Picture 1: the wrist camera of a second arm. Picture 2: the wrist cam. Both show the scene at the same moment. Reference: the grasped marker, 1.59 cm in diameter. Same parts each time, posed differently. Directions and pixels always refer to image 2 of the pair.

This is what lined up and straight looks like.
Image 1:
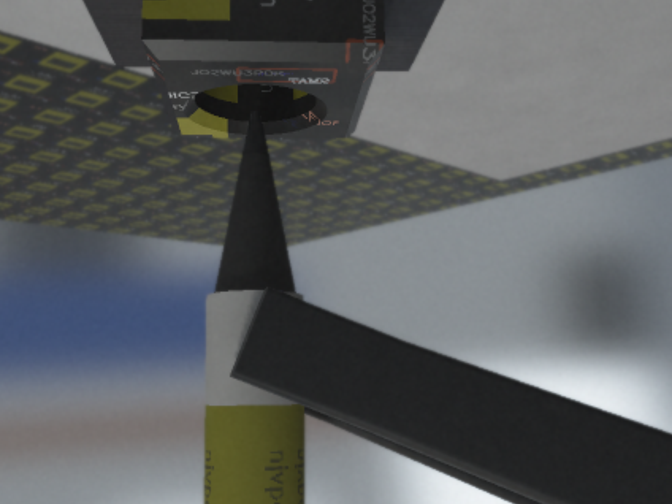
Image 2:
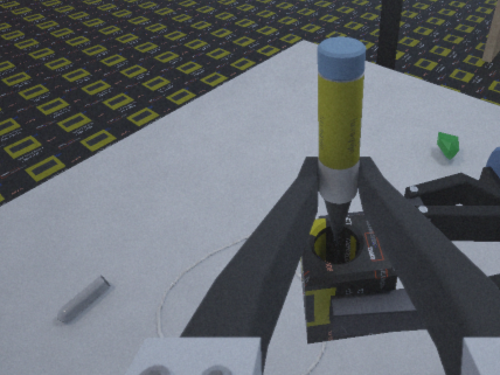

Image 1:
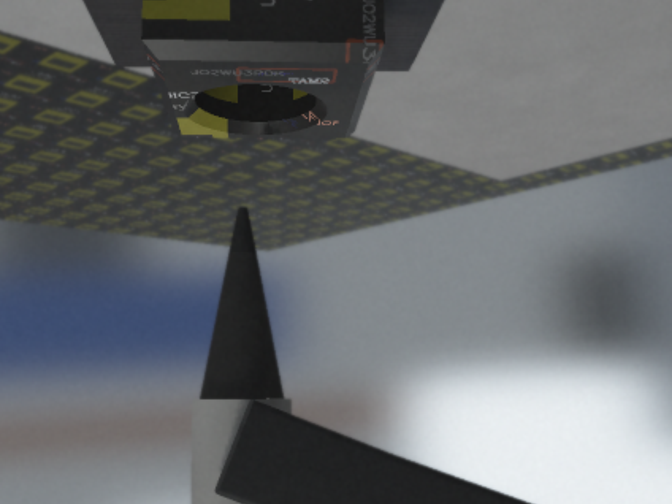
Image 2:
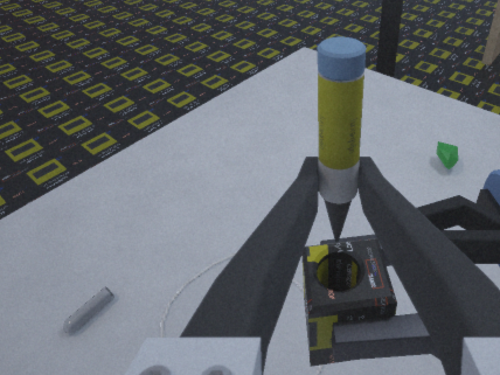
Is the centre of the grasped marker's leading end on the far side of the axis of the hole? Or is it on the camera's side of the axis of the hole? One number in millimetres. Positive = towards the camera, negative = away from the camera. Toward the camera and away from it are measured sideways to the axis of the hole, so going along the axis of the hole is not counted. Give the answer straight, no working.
-2
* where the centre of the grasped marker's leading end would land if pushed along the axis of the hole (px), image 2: [336, 264]

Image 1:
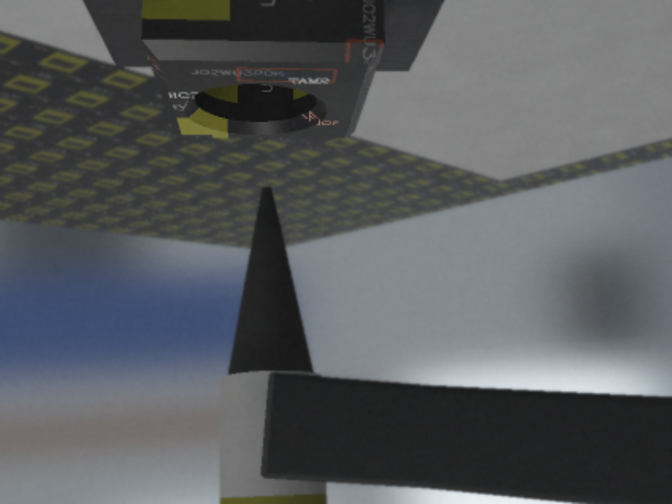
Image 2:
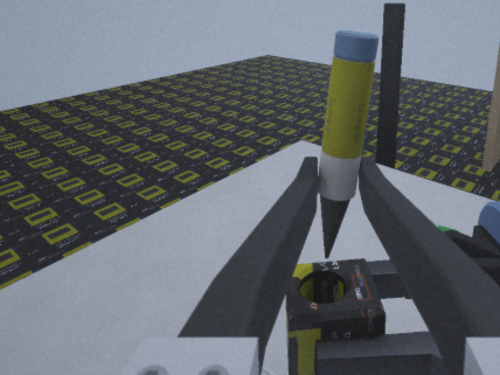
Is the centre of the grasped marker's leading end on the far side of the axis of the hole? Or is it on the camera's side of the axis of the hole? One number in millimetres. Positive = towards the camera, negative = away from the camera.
2
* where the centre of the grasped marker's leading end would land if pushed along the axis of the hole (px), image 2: [326, 285]

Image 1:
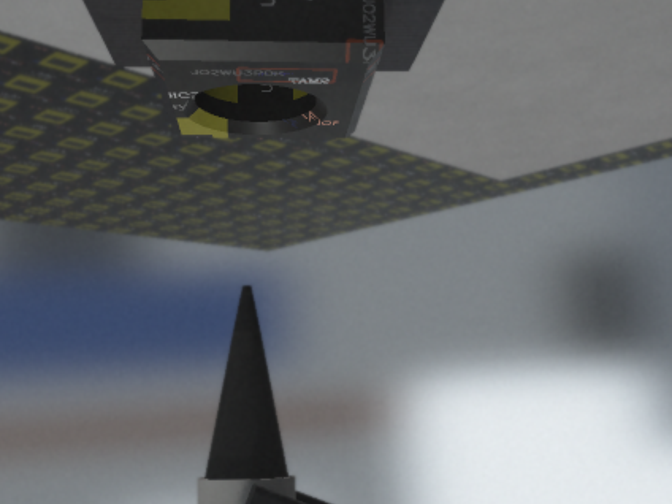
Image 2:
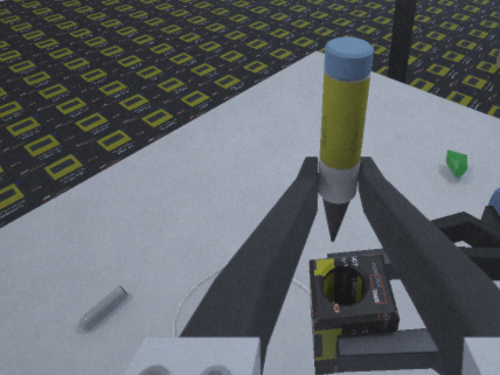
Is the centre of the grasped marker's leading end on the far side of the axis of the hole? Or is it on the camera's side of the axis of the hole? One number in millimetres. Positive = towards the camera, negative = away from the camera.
-1
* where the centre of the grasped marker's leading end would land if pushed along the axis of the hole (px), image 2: [332, 280]

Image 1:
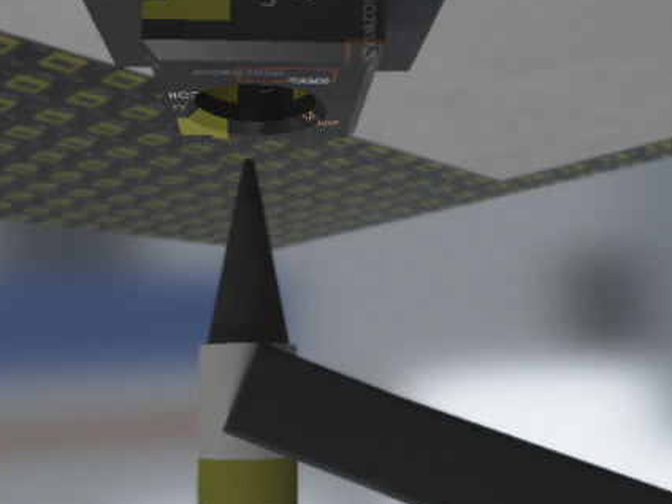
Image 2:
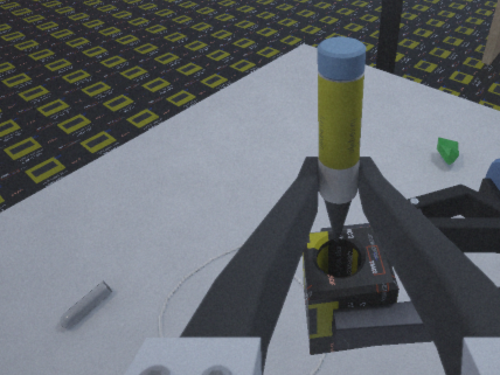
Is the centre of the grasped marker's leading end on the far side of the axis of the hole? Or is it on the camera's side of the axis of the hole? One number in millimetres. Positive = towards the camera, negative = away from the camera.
-1
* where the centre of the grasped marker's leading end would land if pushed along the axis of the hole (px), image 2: [336, 252]

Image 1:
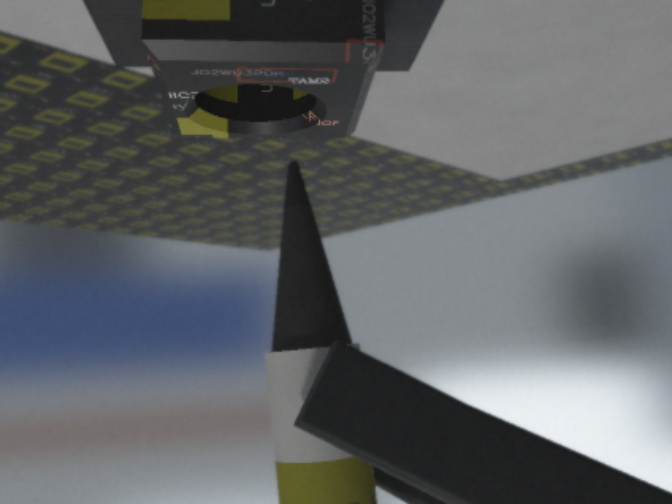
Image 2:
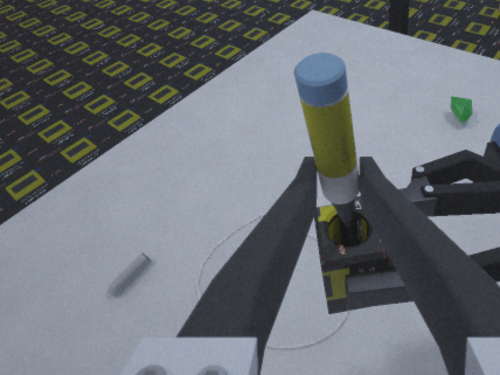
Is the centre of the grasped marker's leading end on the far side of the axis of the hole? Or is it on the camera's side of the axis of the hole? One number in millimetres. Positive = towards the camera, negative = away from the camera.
6
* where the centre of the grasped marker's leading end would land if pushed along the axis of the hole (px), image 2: [348, 237]
